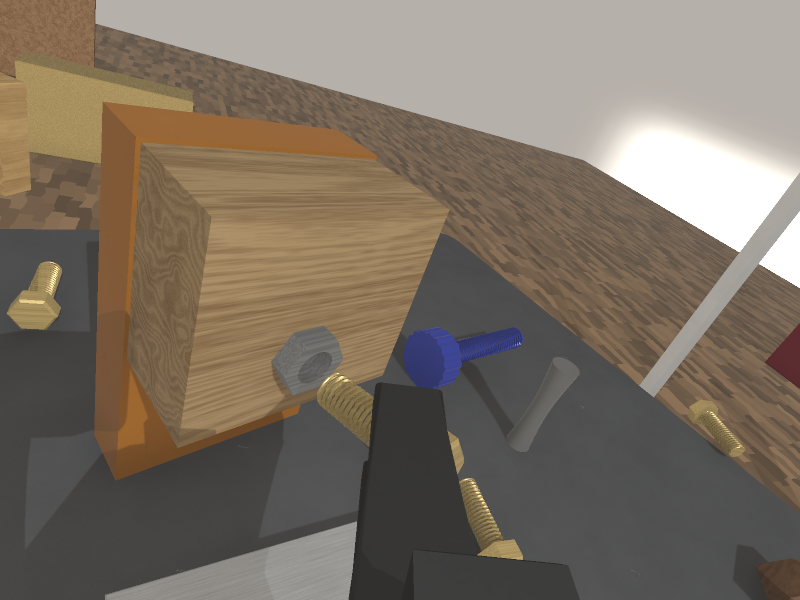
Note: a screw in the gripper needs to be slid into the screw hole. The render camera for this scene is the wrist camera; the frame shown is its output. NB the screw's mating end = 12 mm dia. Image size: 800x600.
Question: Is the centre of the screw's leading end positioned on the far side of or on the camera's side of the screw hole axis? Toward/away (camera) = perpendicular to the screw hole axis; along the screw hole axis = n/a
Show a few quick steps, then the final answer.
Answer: Tip at (331, 388), screw hole at (315, 367)
Gap along the axis ≈ 12.2 mm
Pushed straight in, it lands at (309, 363)
Its miss has a component of 6.9 px towards the camera
Scale that way ≈ 1.69 px/mm
Offset = 6.9 / 1.69 = 4.1 mm
Answer: Camera's side

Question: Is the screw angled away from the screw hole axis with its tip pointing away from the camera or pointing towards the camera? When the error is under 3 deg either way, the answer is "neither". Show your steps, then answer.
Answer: If it were straight, the screw would be seen about 60° from end-on
It's seen about 53° from end-on
Its tail end leans 60 - 53 = 7° towards the camera, so its tip points away from the camera
Answer: Away

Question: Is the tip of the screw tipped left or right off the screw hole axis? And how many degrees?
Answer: Left, 7 deg

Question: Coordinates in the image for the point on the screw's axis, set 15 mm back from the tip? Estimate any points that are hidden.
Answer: (363, 414)

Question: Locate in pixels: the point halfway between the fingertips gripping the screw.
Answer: (400, 436)

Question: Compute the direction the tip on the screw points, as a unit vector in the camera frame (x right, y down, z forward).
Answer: [-0.70, -0.40, 0.59]
